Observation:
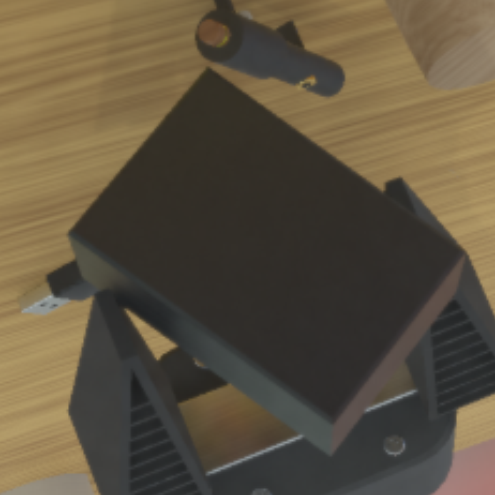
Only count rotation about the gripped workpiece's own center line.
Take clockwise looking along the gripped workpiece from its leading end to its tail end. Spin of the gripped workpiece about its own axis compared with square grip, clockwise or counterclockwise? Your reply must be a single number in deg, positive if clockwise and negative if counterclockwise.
-31.6

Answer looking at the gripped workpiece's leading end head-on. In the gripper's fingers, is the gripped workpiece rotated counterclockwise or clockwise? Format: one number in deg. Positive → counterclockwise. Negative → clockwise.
31.6

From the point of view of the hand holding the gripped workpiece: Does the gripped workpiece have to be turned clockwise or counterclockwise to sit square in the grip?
counterclockwise
